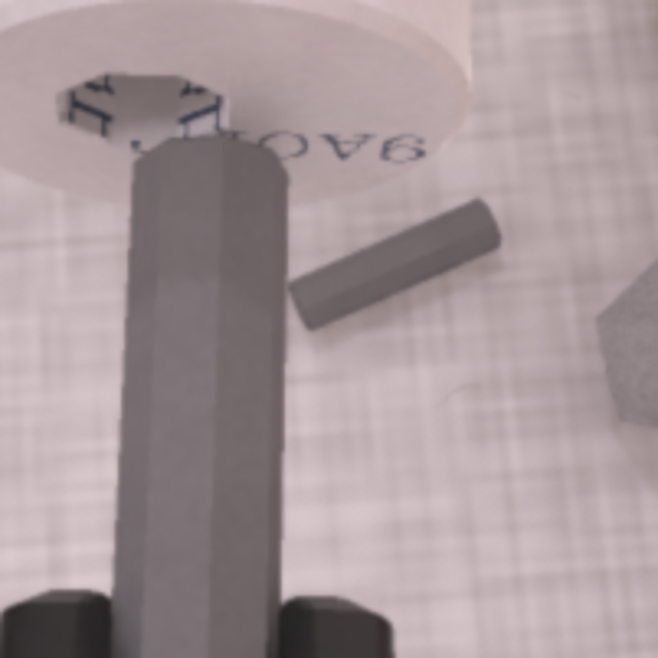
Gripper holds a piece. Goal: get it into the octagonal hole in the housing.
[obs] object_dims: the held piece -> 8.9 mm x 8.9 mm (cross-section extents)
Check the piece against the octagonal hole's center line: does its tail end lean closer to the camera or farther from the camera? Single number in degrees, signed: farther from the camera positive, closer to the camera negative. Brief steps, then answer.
If it were straight, the piece would be seen about 67° from end-on
It's seen about 67° from end-on
Its tail end leans 67 - 67 = 0°
So: 0
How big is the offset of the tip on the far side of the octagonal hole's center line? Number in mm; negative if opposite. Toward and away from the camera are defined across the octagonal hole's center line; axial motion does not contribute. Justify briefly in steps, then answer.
Tip at x=211, y=162, octagonal hole at x=143, y=111
Gap along the axis ≈ 1.8 mm
Pushed straight in, it lands at x=212, y=135
Its miss has a component of 21.0 px farther from the camera
Scale that way ≈ 6.7 px/mm
Offset = 21.0 / 6.7 = 3.1 mm
So: 3.1
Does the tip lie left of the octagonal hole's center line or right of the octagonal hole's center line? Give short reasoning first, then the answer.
Tip at x=211, y=162, octagonal hole at x=143, y=111
Gap along the axis ≈ 1.8 mm
Pushed straight in, it lands at x=212, y=135
Its miss has a component of 69.7 px right
Scale that way ≈ 16.52 px/mm
Offset = 69.7 / 16.52 = 4.2 mm
So: Right
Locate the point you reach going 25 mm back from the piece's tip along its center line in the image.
x=197, y=569
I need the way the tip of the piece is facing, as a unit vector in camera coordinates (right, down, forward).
[0.03, -0.93, 0.37]
